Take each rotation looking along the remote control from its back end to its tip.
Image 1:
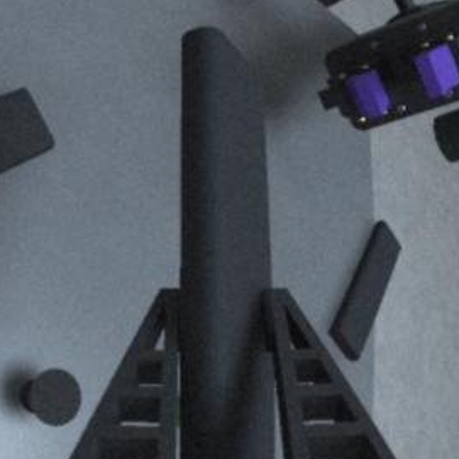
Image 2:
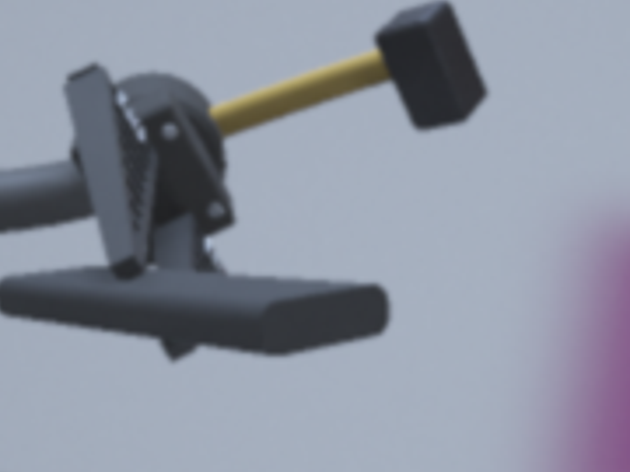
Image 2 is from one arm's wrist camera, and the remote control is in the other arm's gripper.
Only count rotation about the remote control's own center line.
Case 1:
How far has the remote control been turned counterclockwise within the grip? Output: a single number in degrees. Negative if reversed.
29

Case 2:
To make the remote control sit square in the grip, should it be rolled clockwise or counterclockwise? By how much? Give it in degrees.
Clockwise, 29 degrees
